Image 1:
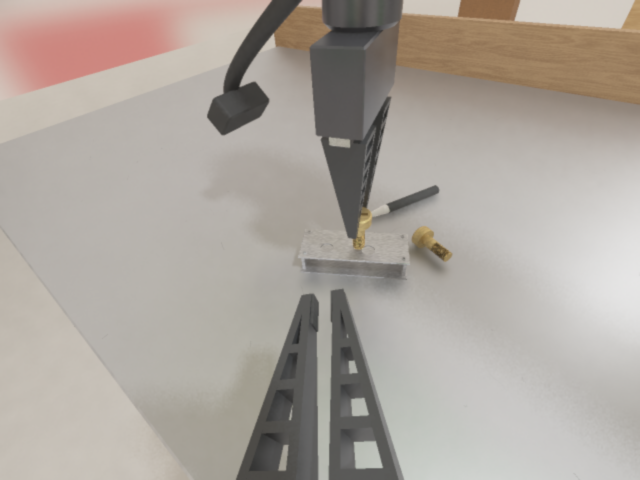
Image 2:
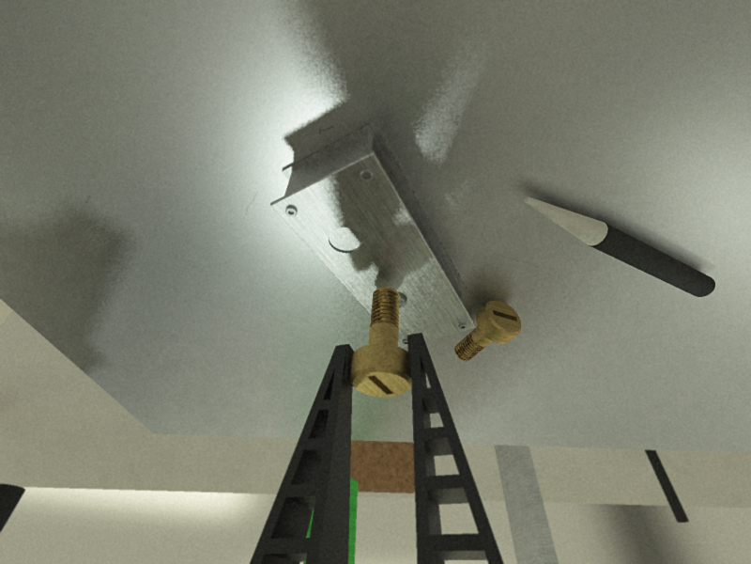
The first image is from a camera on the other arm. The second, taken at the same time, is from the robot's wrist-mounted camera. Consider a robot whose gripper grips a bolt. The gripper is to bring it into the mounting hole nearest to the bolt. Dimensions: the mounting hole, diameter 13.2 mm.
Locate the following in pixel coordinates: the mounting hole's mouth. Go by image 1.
(368, 250)
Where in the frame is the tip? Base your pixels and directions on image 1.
(358, 245)
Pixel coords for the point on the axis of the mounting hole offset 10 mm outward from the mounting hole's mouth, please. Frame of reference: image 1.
(368, 242)
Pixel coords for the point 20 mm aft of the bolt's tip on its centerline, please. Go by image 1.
(358, 231)
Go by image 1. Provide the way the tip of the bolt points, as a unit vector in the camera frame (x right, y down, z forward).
[0.08, 0.69, 0.72]
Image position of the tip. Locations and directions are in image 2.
(386, 294)
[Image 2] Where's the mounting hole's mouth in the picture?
(393, 300)
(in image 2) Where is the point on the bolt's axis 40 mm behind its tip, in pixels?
(381, 380)
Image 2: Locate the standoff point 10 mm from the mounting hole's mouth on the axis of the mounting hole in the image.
(393, 317)
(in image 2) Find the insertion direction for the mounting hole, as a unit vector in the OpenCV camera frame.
[0.02, -0.74, 0.67]
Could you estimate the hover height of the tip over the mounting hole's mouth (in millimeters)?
4.4 mm
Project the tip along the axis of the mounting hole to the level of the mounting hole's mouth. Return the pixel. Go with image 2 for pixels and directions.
(386, 287)
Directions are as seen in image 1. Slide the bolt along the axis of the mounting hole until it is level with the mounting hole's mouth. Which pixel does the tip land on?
(358, 248)
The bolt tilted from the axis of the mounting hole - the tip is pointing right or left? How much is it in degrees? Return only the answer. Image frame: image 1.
Right, 0.5 deg
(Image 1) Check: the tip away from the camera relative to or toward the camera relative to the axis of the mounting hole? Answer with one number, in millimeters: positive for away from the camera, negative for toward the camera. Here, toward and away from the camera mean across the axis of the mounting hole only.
1.4
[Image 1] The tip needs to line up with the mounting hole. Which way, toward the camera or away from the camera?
Toward
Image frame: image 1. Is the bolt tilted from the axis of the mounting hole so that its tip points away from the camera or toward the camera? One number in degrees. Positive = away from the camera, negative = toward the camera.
2.9
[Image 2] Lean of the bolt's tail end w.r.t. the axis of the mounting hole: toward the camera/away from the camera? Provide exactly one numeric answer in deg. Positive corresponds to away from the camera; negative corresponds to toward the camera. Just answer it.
0.9
